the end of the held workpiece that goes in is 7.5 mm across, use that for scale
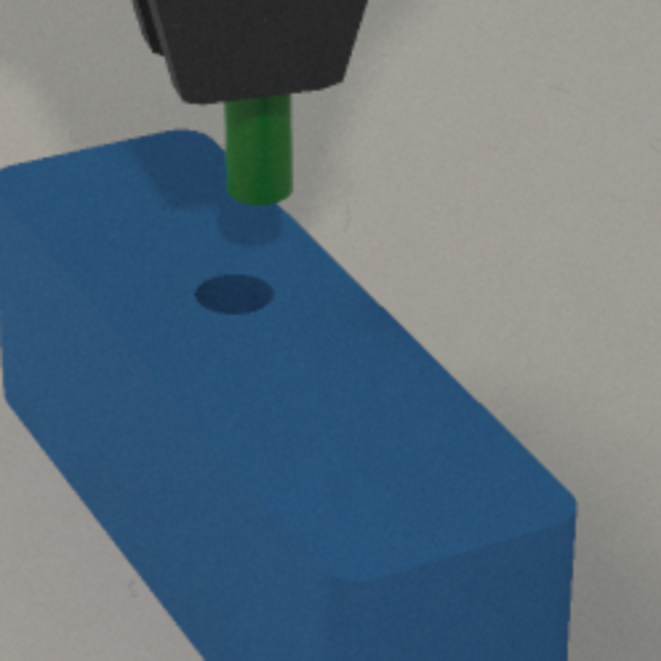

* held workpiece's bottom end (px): (260, 187)
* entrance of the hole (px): (234, 294)
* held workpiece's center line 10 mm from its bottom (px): (258, 110)
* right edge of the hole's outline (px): (274, 293)
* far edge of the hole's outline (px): (234, 274)
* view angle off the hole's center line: 60°
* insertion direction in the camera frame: [-0.02, 0.83, 0.56]
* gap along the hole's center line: 12.1 mm
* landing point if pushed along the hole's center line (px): (260, 281)
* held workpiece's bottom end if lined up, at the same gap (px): (233, 200)
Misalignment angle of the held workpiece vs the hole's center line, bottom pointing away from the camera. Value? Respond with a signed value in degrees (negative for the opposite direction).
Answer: +3
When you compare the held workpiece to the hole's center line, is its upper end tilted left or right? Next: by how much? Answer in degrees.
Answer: 1° left
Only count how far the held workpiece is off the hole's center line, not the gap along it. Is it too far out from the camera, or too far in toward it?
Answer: Too far out from the camera, 2.8 mm.
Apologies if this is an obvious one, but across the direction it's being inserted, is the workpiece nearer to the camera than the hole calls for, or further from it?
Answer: further
